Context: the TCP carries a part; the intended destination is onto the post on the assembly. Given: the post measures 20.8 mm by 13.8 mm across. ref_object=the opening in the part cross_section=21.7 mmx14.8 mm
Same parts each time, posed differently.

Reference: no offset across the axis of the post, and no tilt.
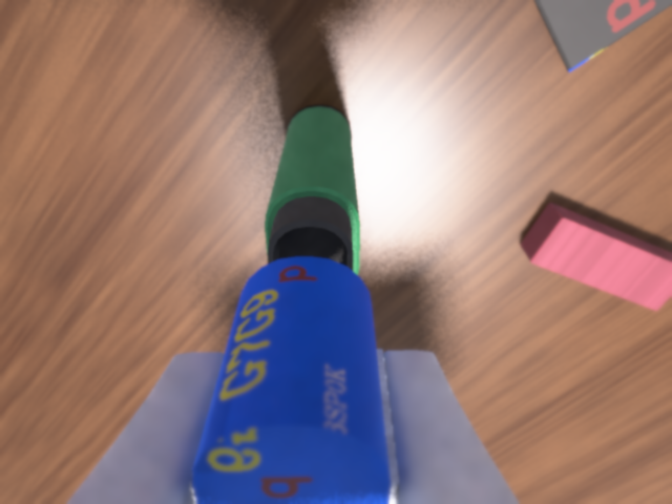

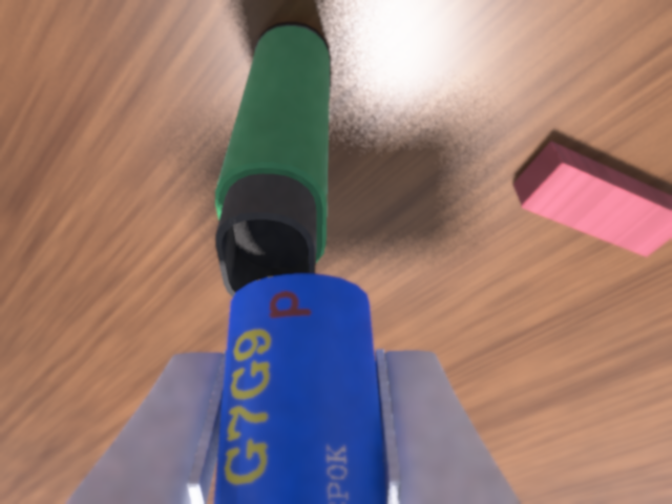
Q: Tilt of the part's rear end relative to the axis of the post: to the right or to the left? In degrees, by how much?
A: right, 4.2°
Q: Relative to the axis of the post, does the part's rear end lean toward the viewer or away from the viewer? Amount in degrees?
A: away, 11.0°
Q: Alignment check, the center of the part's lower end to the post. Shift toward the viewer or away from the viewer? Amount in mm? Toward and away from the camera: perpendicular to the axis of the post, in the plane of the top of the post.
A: toward, 1.2 mm
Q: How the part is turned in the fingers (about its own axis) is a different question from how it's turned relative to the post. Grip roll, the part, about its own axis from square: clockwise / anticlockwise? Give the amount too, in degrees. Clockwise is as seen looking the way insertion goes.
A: anticlockwise, 1.6°
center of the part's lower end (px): [303, 318]
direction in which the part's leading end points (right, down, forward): [-0.05, -0.83, 0.56]

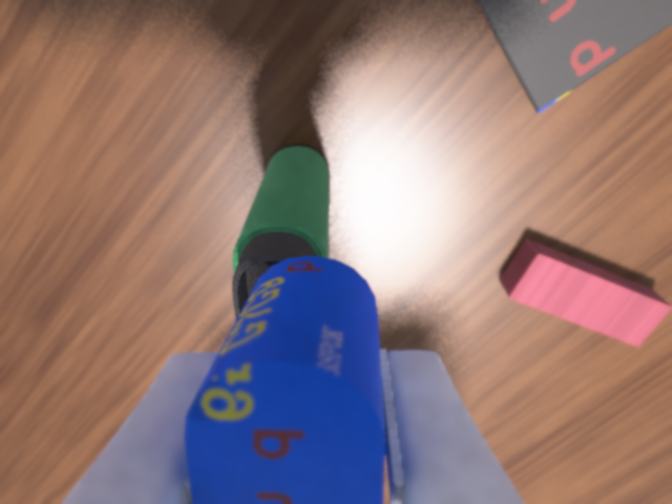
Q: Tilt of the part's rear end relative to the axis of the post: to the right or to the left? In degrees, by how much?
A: left, 4.5°
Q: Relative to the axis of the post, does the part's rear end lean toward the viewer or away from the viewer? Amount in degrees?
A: toward, 7.3°
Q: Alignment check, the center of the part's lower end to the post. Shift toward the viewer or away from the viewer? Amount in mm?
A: away, 4.2 mm
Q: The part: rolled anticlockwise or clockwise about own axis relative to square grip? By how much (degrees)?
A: clockwise, 0.2°
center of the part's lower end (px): [313, 337]
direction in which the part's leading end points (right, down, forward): [0.05, -0.31, 0.95]

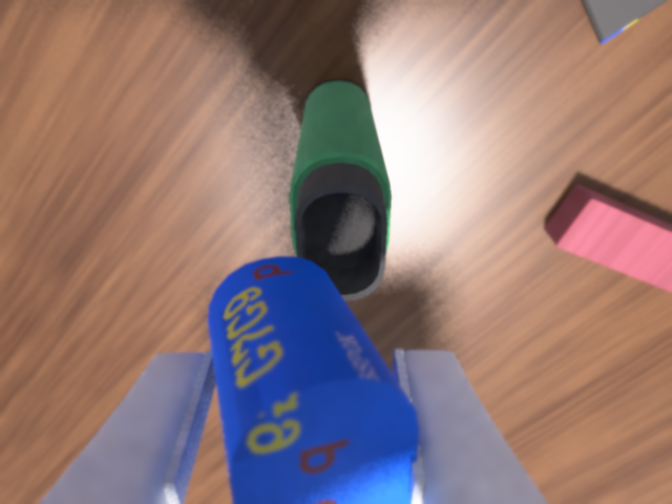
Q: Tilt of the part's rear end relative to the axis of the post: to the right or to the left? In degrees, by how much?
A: right, 16.7°
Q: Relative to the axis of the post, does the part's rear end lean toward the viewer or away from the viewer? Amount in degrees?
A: toward, 8.4°
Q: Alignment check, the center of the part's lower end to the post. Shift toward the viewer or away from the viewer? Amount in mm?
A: toward, 8.5 mm
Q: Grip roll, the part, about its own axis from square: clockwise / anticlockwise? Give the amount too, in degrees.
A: anticlockwise, 1.1°
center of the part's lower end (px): [276, 335]
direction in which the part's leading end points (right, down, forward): [-0.31, -0.38, 0.87]

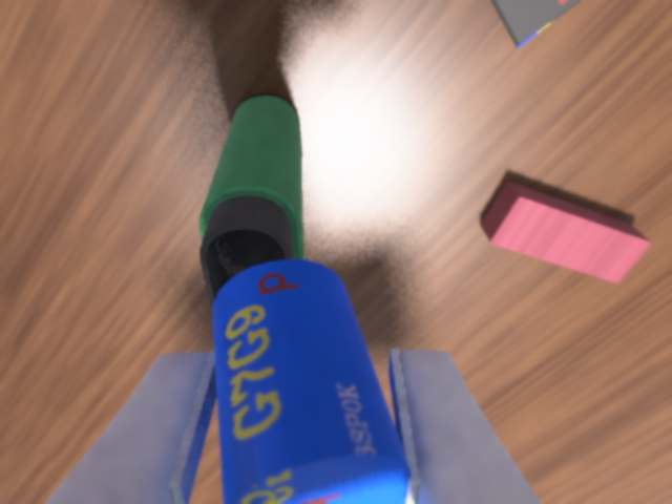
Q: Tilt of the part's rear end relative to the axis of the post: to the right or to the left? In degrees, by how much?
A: right, 10.6°
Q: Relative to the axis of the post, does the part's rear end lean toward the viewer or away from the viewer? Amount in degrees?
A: away, 4.8°
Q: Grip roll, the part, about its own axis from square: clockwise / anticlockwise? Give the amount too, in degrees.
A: clockwise, 1.0°
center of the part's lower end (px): [282, 326]
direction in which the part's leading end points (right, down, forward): [-0.24, -0.61, 0.75]

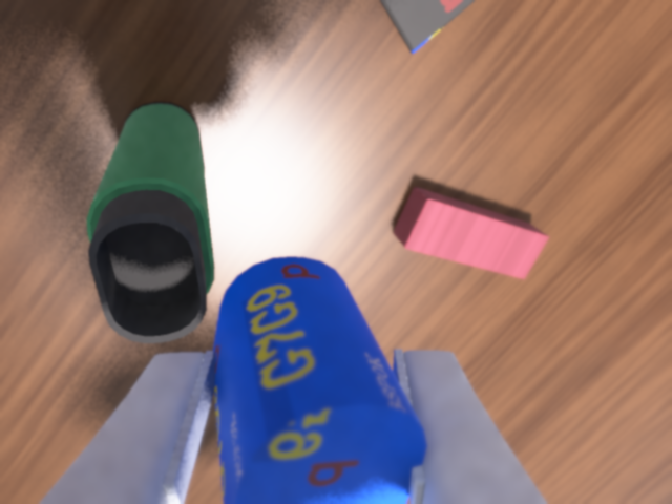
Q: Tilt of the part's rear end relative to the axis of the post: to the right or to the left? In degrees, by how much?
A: right, 0.3°
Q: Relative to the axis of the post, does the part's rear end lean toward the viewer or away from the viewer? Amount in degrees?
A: away, 0.8°
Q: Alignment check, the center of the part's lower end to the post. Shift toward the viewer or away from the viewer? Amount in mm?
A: toward, 6.4 mm
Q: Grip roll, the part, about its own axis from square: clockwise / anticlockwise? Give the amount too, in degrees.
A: clockwise, 13.9°
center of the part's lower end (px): [280, 332]
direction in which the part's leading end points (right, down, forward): [-0.28, -0.46, 0.84]

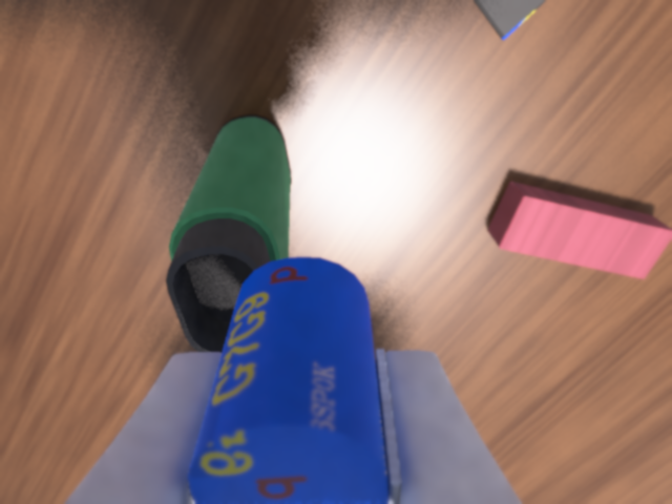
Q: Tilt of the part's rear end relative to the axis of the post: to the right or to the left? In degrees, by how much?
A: left, 3.5°
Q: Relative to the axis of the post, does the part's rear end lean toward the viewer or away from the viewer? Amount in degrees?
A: away, 1.4°
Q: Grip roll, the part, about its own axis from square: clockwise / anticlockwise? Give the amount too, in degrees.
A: anticlockwise, 5.2°
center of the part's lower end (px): [307, 329]
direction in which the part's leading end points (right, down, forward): [-0.01, -0.51, 0.86]

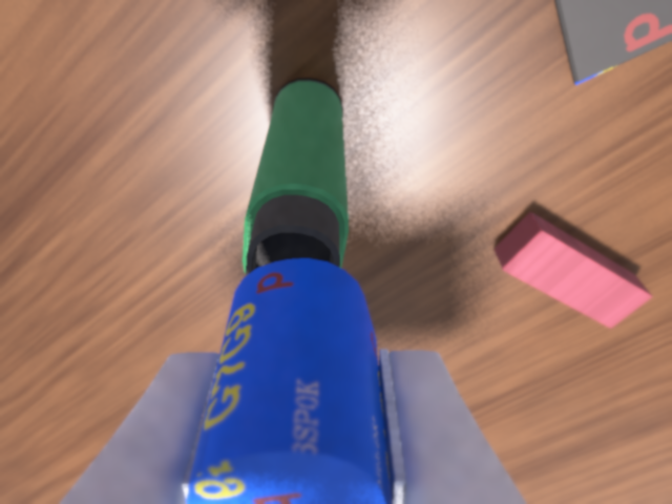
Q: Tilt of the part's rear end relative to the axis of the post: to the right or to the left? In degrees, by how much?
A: 0.0°
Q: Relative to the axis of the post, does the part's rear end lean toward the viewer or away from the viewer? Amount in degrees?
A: 0.0°
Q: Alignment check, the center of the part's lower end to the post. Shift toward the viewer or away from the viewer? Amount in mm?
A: toward, 1.0 mm
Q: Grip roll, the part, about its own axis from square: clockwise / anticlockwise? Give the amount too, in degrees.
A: anticlockwise, 13.1°
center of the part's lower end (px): [307, 327]
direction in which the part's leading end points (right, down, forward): [-0.02, -0.58, 0.81]
